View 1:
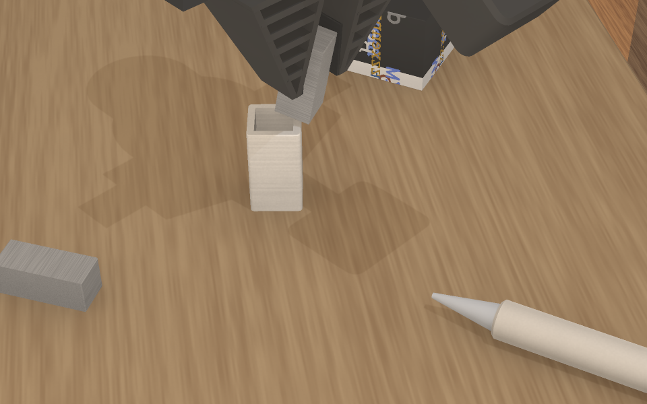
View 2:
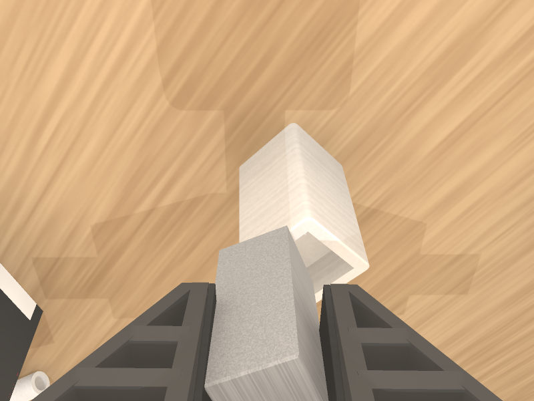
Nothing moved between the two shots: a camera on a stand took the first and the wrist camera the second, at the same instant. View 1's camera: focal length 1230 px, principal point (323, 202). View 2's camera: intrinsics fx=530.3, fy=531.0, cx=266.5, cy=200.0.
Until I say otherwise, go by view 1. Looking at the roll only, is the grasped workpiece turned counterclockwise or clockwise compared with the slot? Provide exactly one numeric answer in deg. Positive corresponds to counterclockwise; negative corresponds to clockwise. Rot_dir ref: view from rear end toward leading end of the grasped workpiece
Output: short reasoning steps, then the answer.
Across its leading end, its midline runs from (281, 100) to (315, 114)
Matched to the slot, that would run from (280, 105) to (317, 109)
So it's rolled about 22° clockwise
=> -22
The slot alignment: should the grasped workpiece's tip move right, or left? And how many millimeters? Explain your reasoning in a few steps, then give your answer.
Leading end at (298, 107), slot at (274, 119)
Gap along the axis ≈ 3.9 mm
Pushed straight in, it lands at (298, 115)
Its miss has a component of 25.0 px right
Scale that way ≈ 2.63 px/mm
Offset = 25.0 / 2.63 = 9.5 mm
=> Left, 9.5 mm
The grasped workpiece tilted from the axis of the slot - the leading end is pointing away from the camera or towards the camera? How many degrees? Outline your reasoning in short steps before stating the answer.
Leading end at (298, 107)
10 mm back along its center line: (302, 87)
If it were straight, that would be at (298, 85)
The difference has a component of 1.9 px towards the camera
At about 1.54 px/mm, that's 1.9 / 1.54 = 1.2 mm
Its rear end leans asin(1.2 / 10) = 7° that way, so its leading end points away from the camera
=> Away, 7°
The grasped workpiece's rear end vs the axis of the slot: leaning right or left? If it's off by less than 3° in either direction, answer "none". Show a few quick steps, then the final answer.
Leading end at (298, 107)
10 mm back along its center line: (302, 87)
If it were straight, that would be at (298, 85)
The difference has a component of 4.2 px right
At about 2.68 px/mm, that's 4.2 / 2.68 = 1.6 mm
Its rear end leans asin(1.6 / 10) = 9° that way, so its leading end points left
=> Right
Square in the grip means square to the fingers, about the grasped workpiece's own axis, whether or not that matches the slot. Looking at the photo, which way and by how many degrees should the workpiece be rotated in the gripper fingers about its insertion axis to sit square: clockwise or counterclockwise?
clockwise, 23°
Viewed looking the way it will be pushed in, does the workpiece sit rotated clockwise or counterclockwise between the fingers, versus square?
counterclockwise
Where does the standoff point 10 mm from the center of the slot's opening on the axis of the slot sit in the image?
(273, 97)
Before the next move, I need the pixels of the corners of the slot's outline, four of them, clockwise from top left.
(255, 107), (293, 107), (293, 130), (253, 131)
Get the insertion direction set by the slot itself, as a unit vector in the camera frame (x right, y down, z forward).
[0.01, 0.76, 0.65]
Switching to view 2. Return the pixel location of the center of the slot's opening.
(304, 269)
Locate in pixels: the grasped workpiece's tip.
(266, 265)
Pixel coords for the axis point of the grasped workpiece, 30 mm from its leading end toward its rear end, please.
(269, 378)
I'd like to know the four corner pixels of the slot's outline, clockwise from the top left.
(255, 270), (307, 231), (354, 268), (302, 302)
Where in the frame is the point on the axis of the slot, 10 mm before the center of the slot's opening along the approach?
(309, 305)
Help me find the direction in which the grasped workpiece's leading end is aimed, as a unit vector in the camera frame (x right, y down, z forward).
[-0.01, -0.44, 0.90]
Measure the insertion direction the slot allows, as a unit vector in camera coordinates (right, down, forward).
[-0.04, -0.61, 0.79]
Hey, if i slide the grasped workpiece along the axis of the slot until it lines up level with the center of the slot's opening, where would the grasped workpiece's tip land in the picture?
(266, 251)
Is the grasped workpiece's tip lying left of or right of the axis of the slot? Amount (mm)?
Left, 7.6 mm
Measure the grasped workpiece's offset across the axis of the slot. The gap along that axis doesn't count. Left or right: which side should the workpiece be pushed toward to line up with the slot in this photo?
right
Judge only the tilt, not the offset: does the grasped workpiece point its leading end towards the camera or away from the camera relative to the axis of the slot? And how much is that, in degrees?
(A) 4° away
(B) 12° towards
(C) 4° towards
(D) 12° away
D
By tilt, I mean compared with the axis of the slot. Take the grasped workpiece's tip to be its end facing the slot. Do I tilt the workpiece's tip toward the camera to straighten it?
Yes.
